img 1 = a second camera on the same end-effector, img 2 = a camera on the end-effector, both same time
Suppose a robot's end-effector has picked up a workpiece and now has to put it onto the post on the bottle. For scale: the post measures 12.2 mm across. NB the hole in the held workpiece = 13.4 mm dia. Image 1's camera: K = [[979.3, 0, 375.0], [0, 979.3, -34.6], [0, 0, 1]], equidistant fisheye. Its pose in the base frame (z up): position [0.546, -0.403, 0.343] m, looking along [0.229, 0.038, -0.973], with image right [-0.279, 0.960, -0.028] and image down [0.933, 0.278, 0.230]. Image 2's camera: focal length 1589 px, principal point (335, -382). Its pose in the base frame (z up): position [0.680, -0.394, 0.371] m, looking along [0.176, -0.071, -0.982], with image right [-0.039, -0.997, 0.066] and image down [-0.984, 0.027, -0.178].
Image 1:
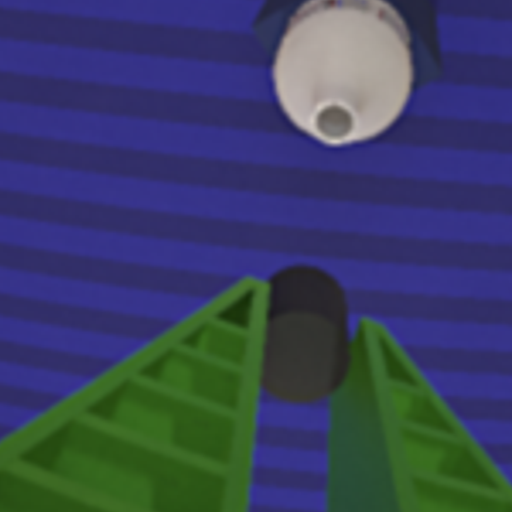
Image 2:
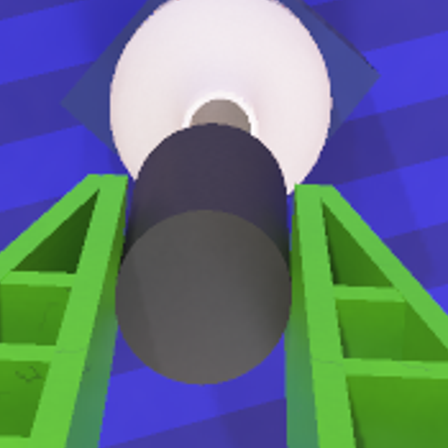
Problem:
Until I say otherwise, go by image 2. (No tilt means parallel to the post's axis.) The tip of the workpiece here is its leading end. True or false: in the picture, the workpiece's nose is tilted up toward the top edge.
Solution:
True
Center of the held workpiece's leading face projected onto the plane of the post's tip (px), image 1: (332, 135)
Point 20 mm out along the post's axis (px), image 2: (218, 149)
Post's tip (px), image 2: (219, 130)
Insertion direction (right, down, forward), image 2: [-0.07, 0.18, 0.98]
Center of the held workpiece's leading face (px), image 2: (210, 197)
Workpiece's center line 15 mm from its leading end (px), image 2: (206, 257)
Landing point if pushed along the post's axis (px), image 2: (216, 106)

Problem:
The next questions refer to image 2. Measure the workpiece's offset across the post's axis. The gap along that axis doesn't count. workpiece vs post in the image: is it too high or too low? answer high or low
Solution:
high

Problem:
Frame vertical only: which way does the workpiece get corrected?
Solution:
Toward the bottom
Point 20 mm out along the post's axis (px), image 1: (328, 153)

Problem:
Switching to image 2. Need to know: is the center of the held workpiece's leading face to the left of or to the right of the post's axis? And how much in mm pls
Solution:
0.6 mm left
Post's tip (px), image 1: (334, 122)
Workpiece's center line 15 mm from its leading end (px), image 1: (300, 337)
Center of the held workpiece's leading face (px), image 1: (302, 305)

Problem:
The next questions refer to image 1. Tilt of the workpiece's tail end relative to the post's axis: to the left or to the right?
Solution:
Right
